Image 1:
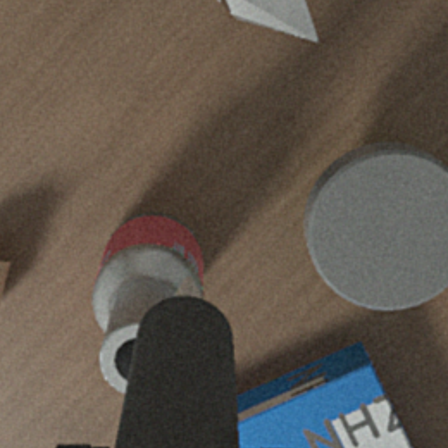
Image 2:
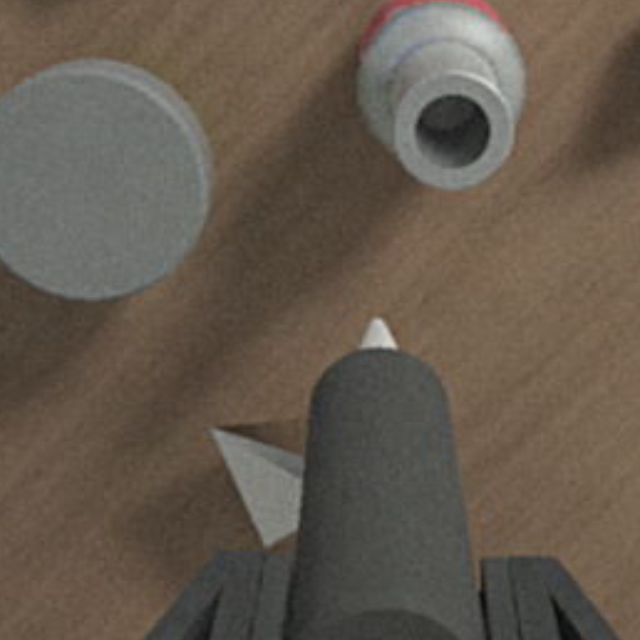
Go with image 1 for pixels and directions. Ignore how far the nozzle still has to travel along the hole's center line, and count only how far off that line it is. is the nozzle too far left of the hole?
no
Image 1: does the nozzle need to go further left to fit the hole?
yes
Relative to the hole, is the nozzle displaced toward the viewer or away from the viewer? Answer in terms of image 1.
Toward the viewer
